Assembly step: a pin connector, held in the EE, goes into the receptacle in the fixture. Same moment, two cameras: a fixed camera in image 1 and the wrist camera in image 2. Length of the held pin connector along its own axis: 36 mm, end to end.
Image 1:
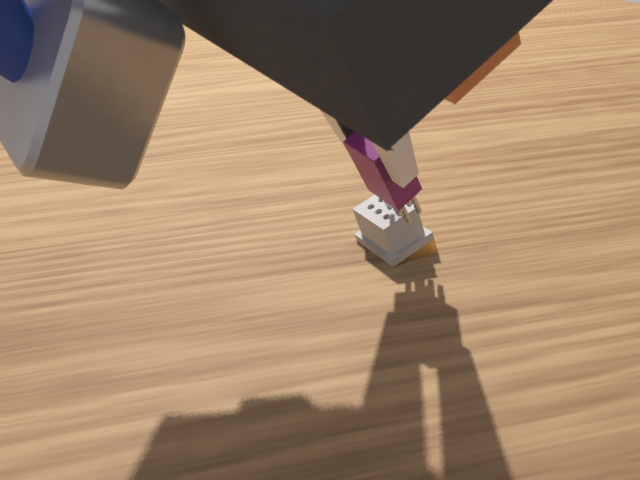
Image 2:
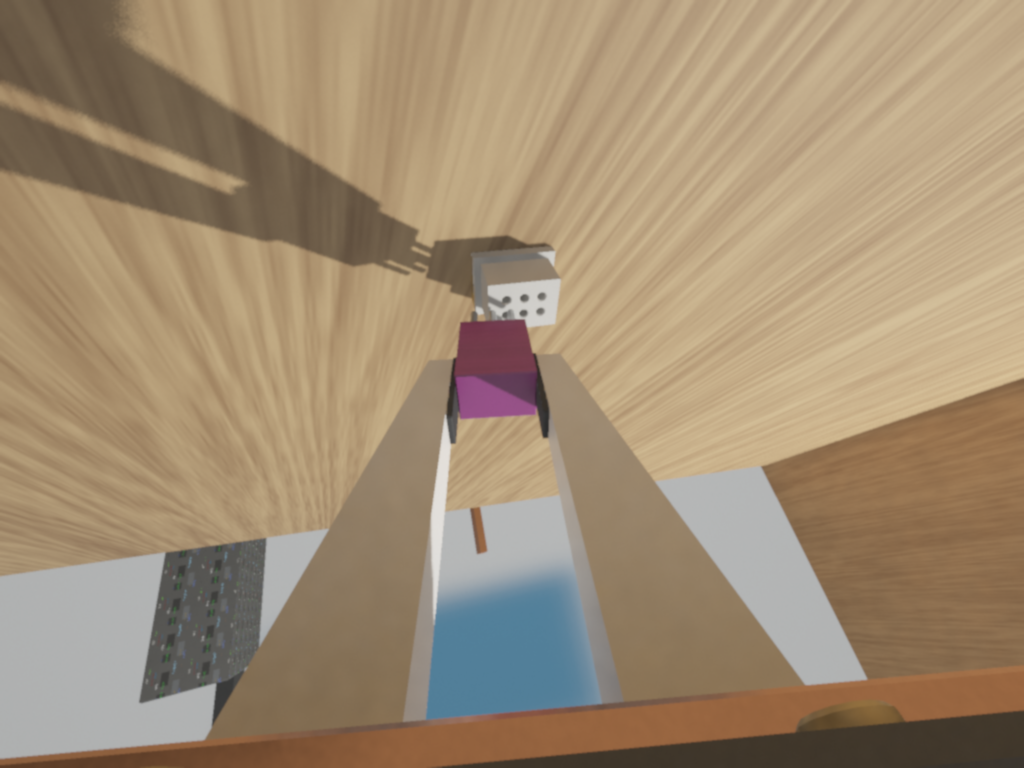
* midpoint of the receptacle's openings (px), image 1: (384, 208)
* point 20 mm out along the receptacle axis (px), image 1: (369, 162)
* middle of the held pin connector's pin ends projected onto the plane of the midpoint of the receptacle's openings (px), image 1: (405, 213)
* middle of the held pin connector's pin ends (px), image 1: (404, 209)
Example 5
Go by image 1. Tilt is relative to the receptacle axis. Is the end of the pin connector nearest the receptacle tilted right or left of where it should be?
right
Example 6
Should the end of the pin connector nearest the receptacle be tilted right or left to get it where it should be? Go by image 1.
left
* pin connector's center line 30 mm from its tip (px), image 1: (377, 153)
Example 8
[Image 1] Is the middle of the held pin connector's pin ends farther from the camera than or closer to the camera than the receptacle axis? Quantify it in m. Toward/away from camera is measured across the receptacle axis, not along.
closer, 0.0070 m
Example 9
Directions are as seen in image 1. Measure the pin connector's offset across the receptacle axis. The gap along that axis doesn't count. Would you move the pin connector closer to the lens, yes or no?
No
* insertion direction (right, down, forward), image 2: [-0.22, -0.70, 0.68]
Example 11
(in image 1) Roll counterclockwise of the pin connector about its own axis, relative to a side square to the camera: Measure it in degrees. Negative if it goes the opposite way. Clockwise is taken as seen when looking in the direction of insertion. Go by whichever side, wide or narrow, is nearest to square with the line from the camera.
23
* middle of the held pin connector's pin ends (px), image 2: (492, 321)
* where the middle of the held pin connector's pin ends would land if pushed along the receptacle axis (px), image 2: (491, 318)
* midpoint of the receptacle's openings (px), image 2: (523, 306)
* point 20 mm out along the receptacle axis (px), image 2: (543, 351)
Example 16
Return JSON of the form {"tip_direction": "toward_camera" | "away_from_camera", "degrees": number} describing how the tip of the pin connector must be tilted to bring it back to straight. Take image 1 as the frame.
{"tip_direction": "toward_camera", "degrees": 13}
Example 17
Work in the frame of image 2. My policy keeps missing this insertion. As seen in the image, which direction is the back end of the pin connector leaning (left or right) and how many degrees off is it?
Left, 5 degrees
